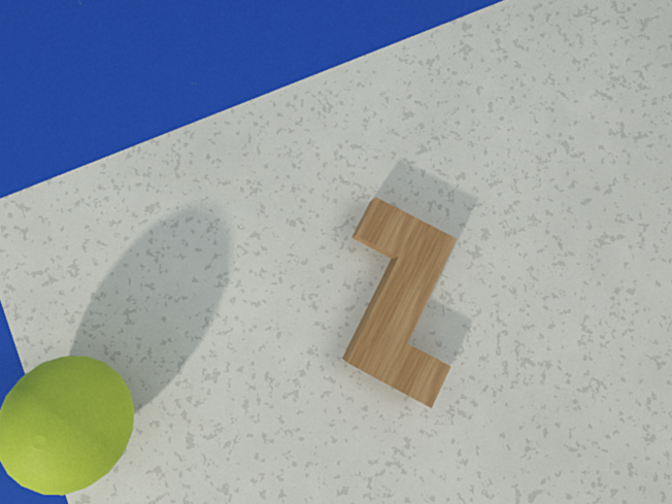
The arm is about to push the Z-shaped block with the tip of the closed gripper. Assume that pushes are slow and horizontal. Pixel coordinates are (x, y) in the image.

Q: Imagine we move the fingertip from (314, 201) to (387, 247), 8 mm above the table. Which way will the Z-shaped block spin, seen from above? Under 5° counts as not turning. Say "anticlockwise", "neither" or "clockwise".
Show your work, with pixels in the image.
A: In the image, it goes mostly right.
The center of mass is at (399, 299).
The push's line passes above the center of mass.
Pushing right, above the center of mass, turns it clockwise.
Answer: clockwise
